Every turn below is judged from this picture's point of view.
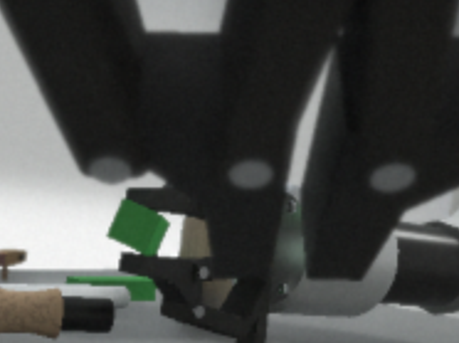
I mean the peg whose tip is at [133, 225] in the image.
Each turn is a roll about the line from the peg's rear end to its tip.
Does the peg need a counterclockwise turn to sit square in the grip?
Yes

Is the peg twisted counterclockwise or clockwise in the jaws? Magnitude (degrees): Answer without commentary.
Clockwise, 18°
